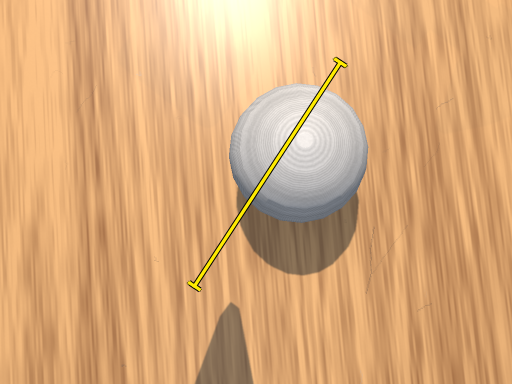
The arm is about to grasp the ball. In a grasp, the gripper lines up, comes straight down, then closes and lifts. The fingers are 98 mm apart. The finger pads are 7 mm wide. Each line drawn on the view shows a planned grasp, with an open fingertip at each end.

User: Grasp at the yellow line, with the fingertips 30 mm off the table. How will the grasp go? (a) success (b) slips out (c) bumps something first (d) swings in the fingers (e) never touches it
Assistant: a
